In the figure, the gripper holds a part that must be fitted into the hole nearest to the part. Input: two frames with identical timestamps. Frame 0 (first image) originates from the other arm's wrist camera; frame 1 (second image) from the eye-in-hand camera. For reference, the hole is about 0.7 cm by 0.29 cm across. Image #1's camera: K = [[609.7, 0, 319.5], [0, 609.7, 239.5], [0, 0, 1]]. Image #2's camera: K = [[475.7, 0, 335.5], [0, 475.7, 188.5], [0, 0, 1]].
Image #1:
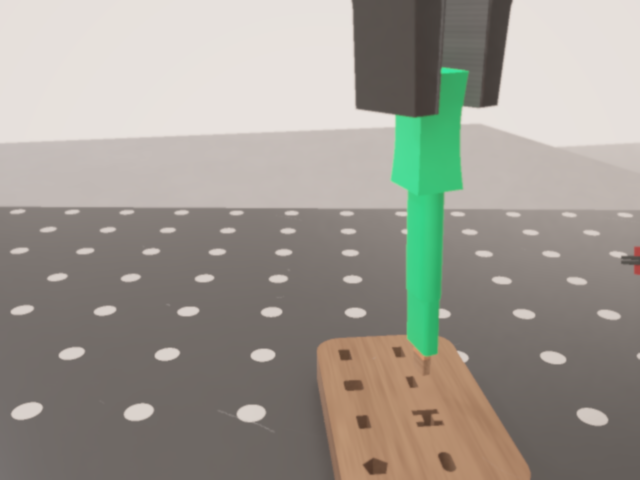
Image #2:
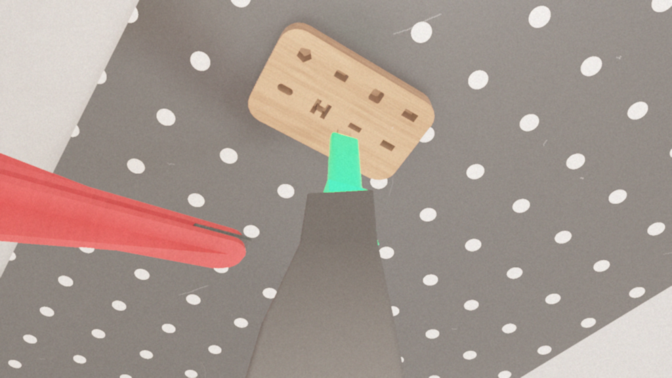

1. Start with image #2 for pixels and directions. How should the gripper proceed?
Swing the part's rear end 2° to the far side, pivoting on its tip. Roll it 13° clockwise, as seen from its rear end. Shift the part 5.5 mm right and 1.7 mm to the far side. Then slide it straight in.

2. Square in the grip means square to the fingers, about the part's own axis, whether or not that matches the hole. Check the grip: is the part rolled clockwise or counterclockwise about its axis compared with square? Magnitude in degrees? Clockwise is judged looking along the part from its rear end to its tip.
22° clockwise
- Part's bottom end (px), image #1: [421, 370]
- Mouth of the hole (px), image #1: [411, 381]
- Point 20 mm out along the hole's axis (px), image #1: [415, 328]
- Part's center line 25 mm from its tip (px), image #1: [423, 300]
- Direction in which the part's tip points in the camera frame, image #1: [0.04, 0.94, 0.35]
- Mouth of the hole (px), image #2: [354, 127]
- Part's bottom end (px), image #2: [343, 131]
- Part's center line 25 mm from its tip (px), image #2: [344, 155]
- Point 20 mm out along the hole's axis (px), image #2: [355, 146]
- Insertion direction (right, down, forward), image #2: [0.02, -0.56, 0.83]
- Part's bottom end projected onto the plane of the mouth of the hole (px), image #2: [344, 124]
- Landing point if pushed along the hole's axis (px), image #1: [420, 391]

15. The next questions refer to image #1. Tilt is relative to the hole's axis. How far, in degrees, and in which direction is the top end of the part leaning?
2° to the left
